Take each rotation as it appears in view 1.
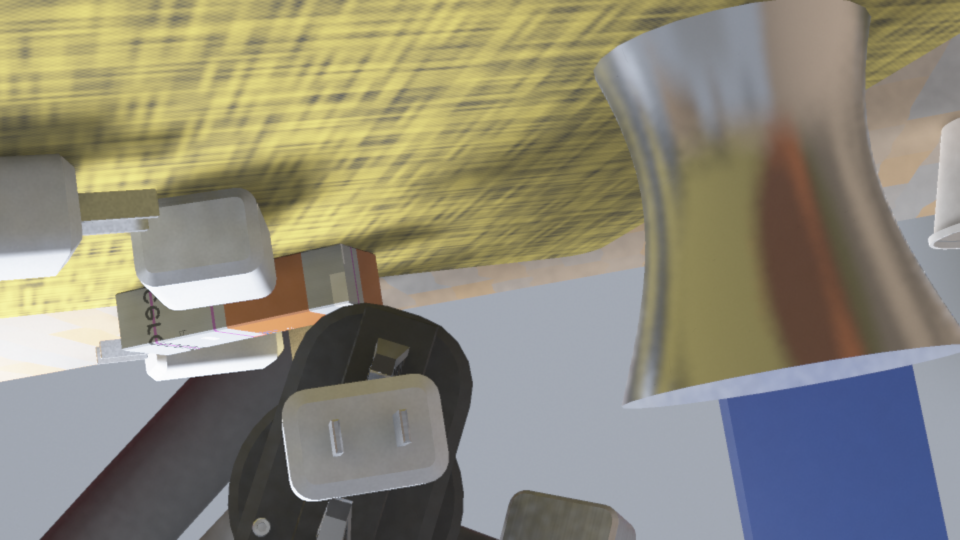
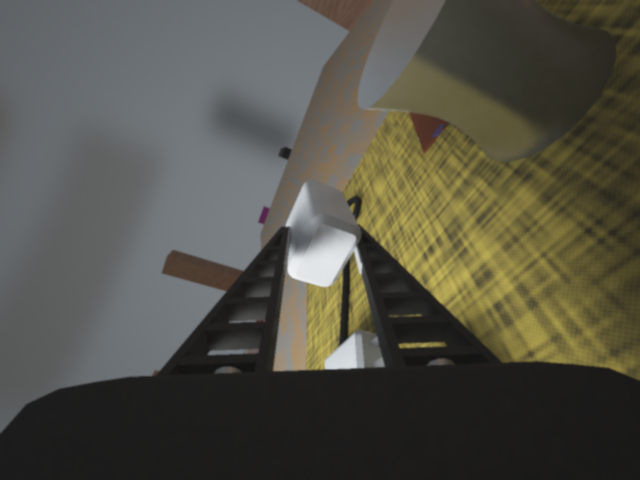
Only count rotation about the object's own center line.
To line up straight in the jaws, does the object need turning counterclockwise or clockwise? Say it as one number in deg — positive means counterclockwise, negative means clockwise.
-25.9
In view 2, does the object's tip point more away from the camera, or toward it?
away
